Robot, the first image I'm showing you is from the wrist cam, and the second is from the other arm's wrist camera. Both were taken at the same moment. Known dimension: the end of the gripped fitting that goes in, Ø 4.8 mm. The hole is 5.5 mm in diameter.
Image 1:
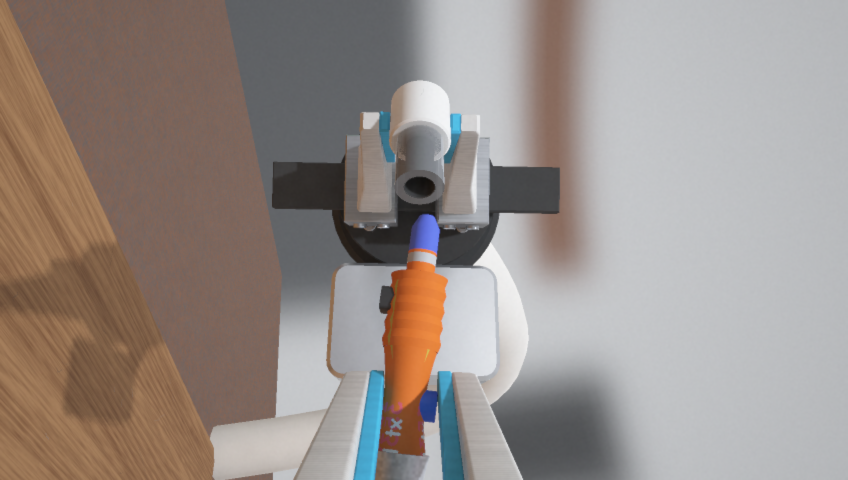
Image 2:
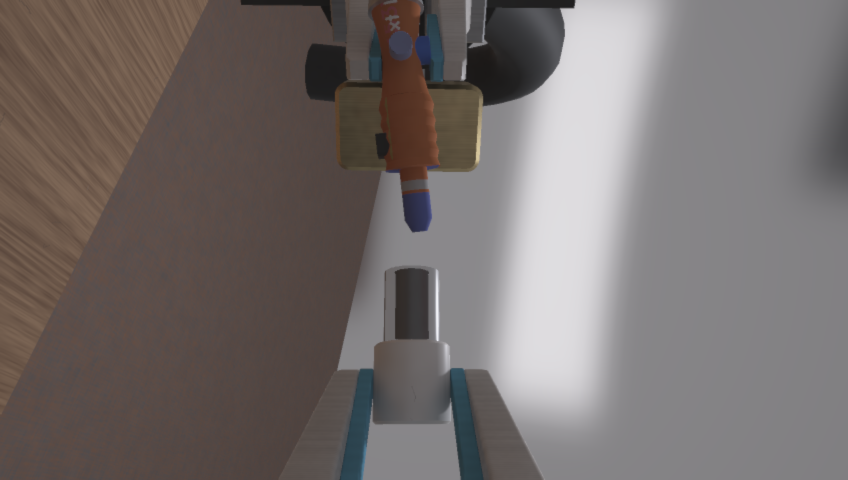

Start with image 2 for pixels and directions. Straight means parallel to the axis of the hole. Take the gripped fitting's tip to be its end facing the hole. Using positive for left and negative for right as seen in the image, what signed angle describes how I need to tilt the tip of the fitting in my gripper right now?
6.1°
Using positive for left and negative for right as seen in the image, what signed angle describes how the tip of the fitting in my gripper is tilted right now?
-6.1°
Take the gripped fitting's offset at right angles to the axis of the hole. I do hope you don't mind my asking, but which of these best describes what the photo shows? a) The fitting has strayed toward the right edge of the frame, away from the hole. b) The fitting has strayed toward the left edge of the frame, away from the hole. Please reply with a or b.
a
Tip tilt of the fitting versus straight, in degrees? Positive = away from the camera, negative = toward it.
+19.1°
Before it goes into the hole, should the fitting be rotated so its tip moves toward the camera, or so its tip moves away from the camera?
It should be rotated so its tip moves toward the camera.
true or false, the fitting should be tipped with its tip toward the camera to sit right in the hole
true
